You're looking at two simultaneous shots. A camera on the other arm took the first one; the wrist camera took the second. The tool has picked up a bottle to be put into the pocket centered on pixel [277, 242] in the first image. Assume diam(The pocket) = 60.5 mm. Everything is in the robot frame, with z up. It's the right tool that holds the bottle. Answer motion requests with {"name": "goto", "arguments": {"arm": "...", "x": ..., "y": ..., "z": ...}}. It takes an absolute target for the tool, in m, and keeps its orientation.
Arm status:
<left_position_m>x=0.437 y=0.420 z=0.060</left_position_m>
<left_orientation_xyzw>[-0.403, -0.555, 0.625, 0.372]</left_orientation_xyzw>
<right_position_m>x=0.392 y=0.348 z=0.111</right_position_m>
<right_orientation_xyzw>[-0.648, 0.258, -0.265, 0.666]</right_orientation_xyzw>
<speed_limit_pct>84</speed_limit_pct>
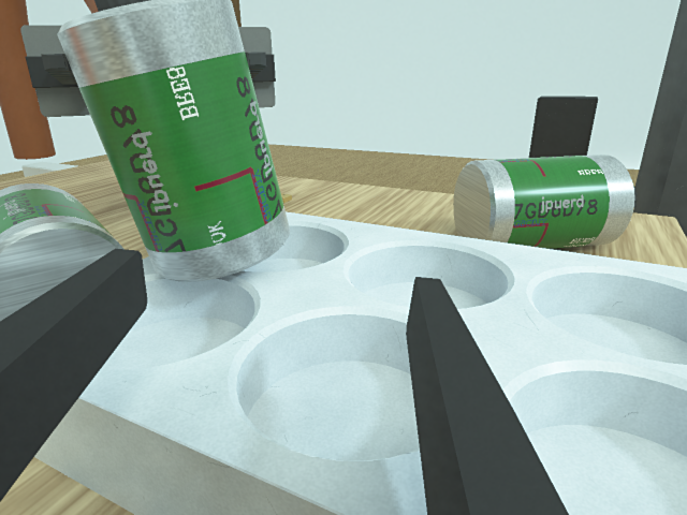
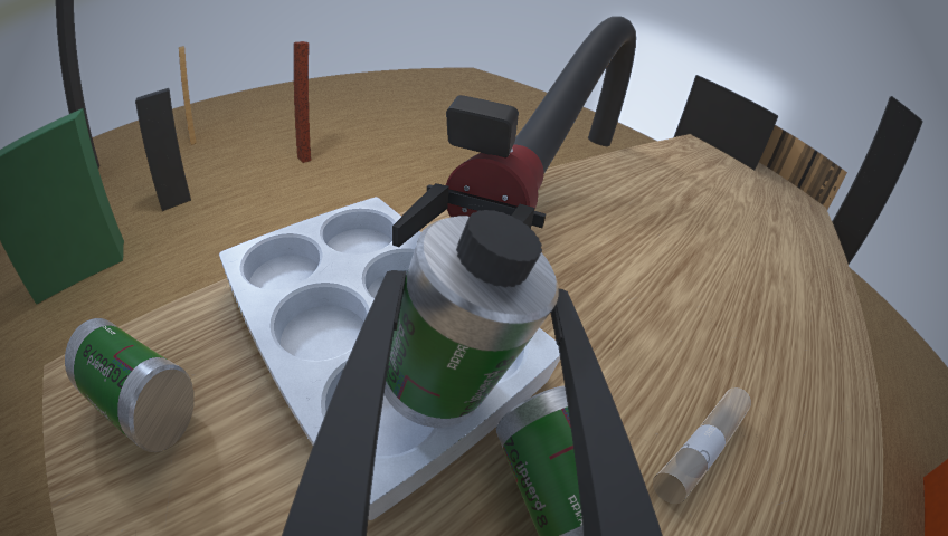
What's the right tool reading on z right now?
0.111
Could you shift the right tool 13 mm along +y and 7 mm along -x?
{"name": "goto", "arguments": {"arm": "right", "x": 0.385, "y": 0.361, "z": 0.111}}
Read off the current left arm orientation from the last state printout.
[-0.403, -0.555, 0.625, 0.372]
